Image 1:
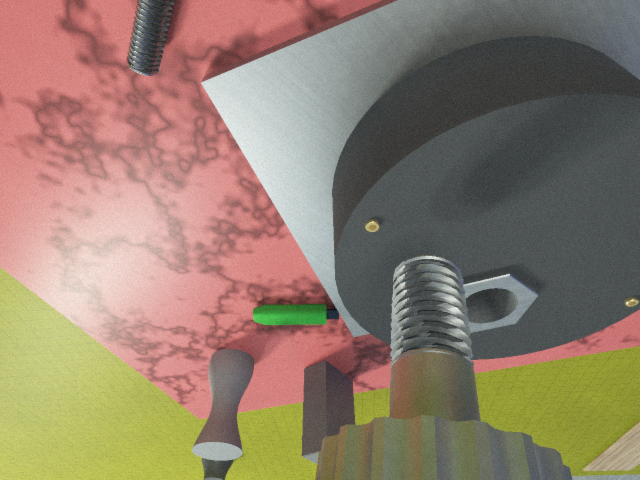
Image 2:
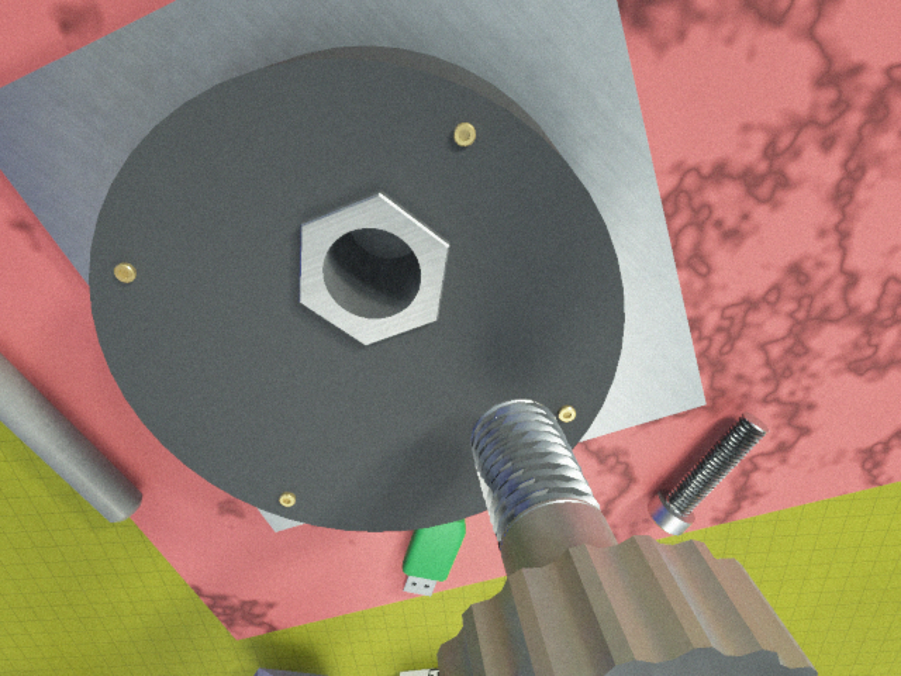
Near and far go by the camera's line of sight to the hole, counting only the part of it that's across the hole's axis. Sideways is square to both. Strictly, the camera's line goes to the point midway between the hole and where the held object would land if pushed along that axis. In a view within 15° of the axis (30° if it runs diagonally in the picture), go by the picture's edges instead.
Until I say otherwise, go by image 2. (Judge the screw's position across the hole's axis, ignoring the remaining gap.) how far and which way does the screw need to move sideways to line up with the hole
31.1 mm left

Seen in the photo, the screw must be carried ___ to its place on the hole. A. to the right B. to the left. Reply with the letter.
B

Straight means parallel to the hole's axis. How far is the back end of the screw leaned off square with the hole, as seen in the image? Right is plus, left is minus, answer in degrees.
8°

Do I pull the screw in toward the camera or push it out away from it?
Pull it in toward the camera, 31.1 mm.
